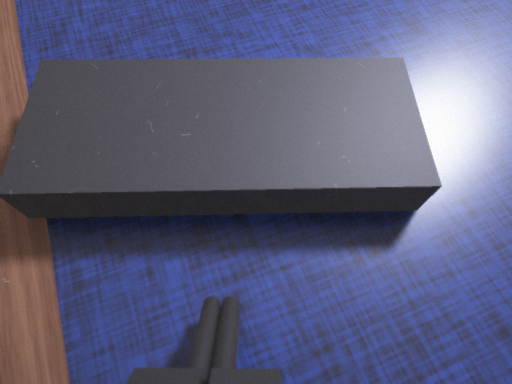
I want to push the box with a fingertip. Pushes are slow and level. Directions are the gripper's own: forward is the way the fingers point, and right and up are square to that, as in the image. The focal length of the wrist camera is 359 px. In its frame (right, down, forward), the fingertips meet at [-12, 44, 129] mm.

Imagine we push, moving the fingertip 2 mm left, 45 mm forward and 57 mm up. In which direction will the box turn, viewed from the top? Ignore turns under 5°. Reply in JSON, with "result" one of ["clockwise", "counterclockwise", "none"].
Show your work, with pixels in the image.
The push goes from [221, 314] to [224, 147].
In the image, it goes mostly up.
The center of mass is at [225, 133]. Projected to the push's height, it's at [226, 142].
The push's line passes through the center of mass.
Pushing up, through the center of mass, slides it with almost no turn.
Answer: {"result": "none"}

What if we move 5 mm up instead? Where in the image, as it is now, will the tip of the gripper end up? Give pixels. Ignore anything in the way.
[221, 302]
